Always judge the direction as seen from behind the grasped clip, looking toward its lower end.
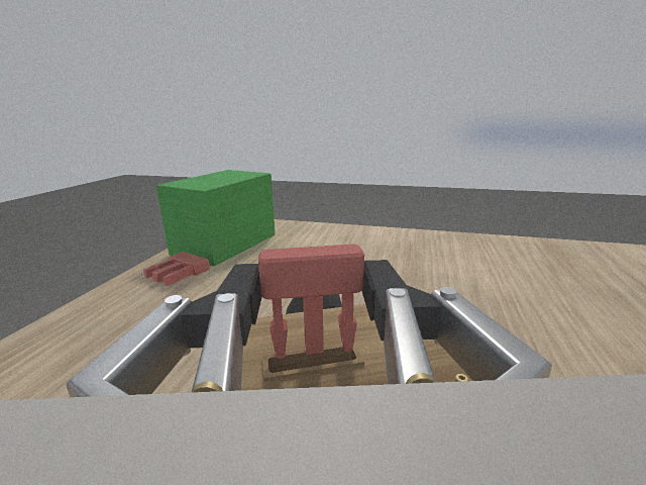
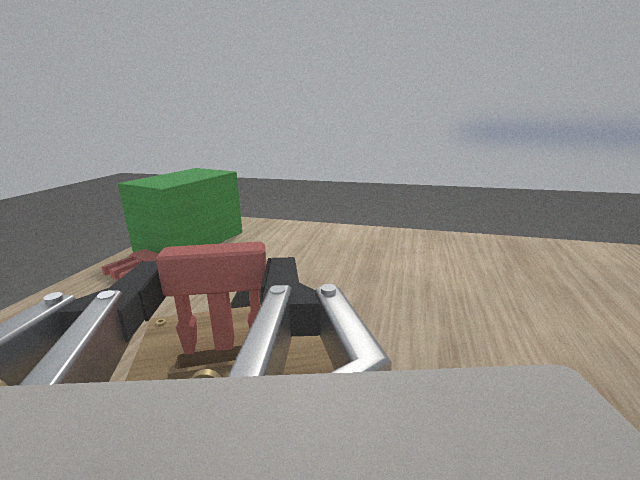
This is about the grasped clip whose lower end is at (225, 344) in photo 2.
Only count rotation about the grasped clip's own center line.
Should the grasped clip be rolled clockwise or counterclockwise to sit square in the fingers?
Clockwise
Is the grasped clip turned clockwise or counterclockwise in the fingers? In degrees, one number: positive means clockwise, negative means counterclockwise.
-5
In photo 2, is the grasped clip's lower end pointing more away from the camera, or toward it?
Away
